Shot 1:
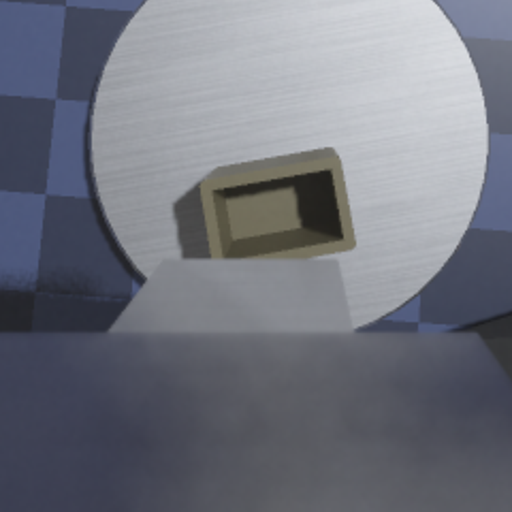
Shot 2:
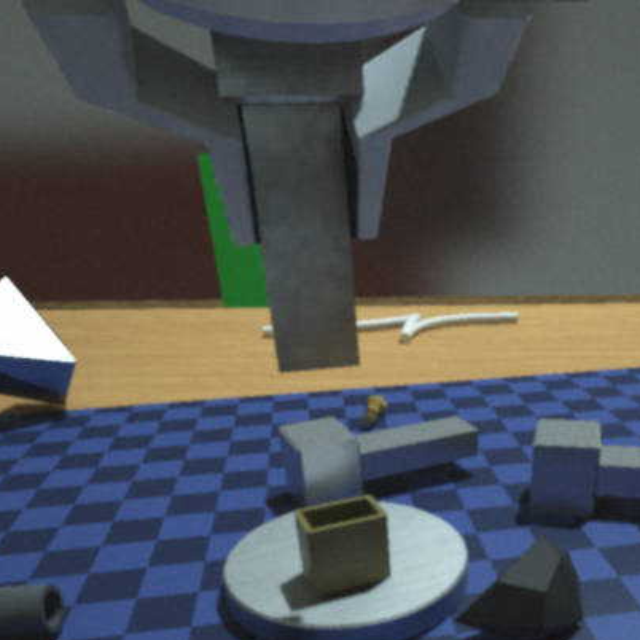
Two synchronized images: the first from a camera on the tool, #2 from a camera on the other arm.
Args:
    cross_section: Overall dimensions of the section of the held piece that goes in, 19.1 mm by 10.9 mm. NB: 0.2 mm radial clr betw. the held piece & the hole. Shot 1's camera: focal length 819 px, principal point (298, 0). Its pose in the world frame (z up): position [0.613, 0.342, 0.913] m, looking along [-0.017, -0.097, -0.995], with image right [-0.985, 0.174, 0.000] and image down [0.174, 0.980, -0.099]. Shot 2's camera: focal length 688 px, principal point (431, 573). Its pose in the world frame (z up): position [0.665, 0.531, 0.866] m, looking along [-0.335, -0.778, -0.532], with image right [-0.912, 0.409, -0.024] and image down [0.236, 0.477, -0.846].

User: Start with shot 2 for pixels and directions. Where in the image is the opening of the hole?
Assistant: (340, 512)

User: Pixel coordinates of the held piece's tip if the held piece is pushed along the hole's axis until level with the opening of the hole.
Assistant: (335, 519)

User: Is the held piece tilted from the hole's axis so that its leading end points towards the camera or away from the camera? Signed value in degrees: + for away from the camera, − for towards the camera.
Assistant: 0

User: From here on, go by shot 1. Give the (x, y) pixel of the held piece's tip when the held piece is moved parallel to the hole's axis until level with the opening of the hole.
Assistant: (265, 236)

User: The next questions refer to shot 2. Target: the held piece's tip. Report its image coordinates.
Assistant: (317, 363)

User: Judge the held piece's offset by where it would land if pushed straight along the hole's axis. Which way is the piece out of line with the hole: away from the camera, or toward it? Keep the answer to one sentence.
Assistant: It is out of line toward the camera.

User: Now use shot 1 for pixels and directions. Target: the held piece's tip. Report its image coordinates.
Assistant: (250, 311)

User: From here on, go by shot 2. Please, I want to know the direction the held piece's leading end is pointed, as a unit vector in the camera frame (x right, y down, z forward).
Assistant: [0.02, 0.85, 0.53]

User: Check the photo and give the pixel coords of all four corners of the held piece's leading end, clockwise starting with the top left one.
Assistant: (276, 361), (353, 354), (360, 365), (279, 373)

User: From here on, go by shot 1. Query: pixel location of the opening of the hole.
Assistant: (277, 215)

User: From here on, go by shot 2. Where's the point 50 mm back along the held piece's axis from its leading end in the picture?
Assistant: (290, 116)

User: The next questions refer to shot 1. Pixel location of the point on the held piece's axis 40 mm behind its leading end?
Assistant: (210, 499)

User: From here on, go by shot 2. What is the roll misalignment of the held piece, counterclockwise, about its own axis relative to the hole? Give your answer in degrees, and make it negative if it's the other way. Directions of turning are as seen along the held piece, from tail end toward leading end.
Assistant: -10

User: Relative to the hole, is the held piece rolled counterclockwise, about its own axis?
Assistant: no

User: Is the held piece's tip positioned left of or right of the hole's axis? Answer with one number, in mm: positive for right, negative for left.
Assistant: -1.6

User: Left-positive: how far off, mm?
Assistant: 1.6 mm

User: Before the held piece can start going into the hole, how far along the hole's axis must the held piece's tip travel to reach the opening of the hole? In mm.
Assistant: 42.6 mm

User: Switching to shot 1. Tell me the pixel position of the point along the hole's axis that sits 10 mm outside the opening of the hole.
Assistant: (276, 226)

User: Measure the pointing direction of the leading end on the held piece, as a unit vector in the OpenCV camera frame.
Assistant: [0.00, 0.10, 1.00]

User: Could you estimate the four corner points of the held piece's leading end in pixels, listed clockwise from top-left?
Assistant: (162, 259), (338, 259), (338, 363), (161, 363)

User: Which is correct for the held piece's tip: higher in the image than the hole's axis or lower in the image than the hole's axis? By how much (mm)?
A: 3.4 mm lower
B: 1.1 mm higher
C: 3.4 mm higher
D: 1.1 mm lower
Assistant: A

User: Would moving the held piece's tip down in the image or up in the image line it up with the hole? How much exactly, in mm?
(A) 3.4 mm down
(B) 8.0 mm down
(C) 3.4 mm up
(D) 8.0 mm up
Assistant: C
